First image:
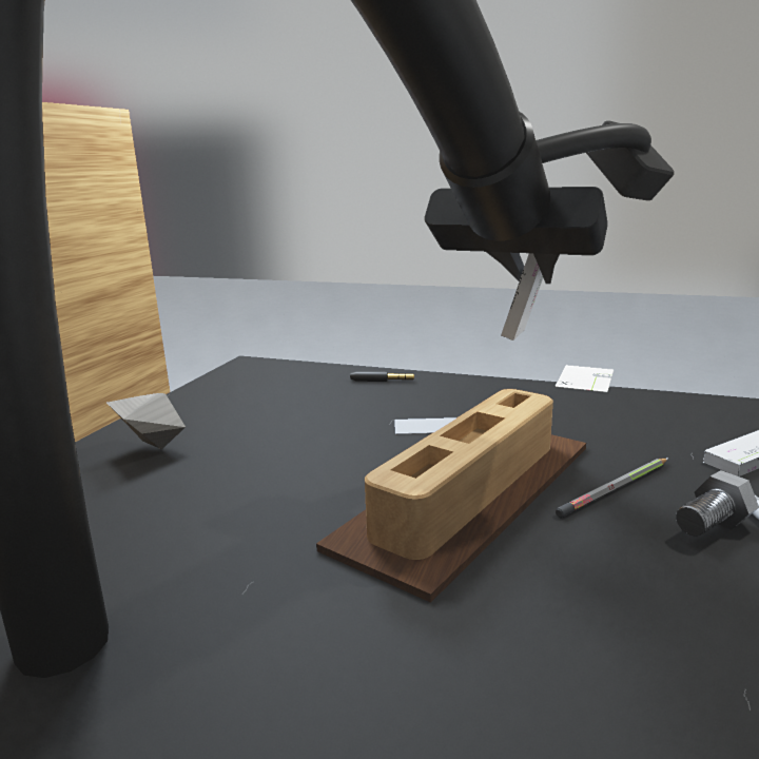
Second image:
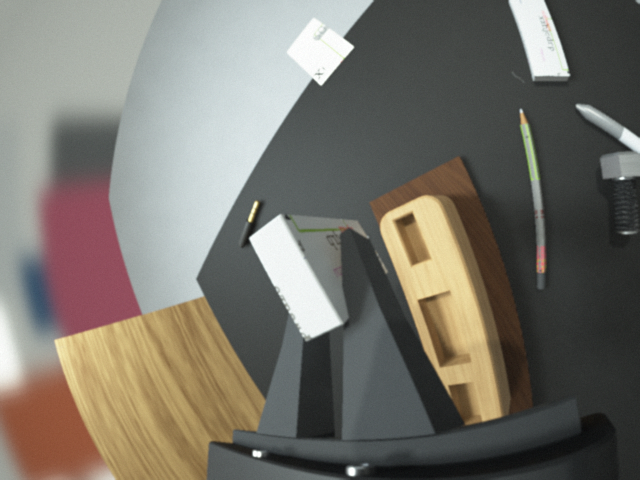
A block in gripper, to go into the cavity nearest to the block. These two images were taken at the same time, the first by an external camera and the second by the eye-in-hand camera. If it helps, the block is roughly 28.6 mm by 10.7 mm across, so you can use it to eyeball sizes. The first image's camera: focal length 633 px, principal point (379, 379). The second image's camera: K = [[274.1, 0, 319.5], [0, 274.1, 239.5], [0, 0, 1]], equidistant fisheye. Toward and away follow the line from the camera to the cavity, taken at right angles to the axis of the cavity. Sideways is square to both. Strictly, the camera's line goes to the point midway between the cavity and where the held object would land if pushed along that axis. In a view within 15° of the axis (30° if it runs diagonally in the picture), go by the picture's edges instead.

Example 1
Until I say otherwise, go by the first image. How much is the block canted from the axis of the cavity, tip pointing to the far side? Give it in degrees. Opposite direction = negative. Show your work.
If it were straight, the block would be seen about 75° from end-on
It's seen about 68° from end-on
Its rear end leans 75 - 68 = 7° to the near side, so its tip points to the far side
So: 7
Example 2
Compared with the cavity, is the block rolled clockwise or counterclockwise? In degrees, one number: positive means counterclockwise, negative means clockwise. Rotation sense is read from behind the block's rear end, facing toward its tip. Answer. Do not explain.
9
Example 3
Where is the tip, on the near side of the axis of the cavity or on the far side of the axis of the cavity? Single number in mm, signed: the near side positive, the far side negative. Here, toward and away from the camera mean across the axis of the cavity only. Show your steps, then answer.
The first image: tip at (512, 333), cavity at (514, 399)
The second image: tip at (363, 251), cavity at (412, 239)
Let g be the gap along the axis, d the offset away from the first image's camera, and s the offset to the right in the first image
s ≈ -3.2 mm
In the first image it looks 52.0 mm out along the axis: 0.94 g + 0.35 d = 52.0
In the second image it looks -4.9 mm across the axis (down is positive): -0.93 d - 0.38 s = -4.9
Solving: g = 52.9 mm, d = 6.6 mm
So: -6.6
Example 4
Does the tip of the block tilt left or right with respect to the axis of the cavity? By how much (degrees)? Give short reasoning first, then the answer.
Tip at (512, 333)
50 mm back along its center line: (533, 274)
If it were straight, that would be at (515, 269)
The difference has a component of 18.4 px right
At about 1.36 px/mm, that's 18.4 / 1.36 = 13.5 mm
Its rear end leans asin(13.5 / 50) = 16° that way, so its tip points left
So: 16° left
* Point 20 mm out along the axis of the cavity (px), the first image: (515, 375)
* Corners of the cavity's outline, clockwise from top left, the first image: (496, 403), (515, 391), (531, 395), (513, 407)
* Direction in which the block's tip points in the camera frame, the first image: [-0.21, 0.85, 0.49]
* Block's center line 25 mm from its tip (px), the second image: (350, 256)
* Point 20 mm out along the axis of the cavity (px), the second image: (401, 244)
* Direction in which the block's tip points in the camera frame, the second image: [0.36, -0.05, 0.93]
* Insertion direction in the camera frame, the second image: [0.61, -0.15, 0.78]
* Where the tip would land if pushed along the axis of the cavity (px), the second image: (402, 236)
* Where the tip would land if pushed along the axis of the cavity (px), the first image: (510, 396)
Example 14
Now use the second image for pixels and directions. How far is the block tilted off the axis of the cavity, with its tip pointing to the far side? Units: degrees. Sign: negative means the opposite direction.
18
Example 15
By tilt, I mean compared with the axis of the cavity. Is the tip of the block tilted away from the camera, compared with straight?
Yes
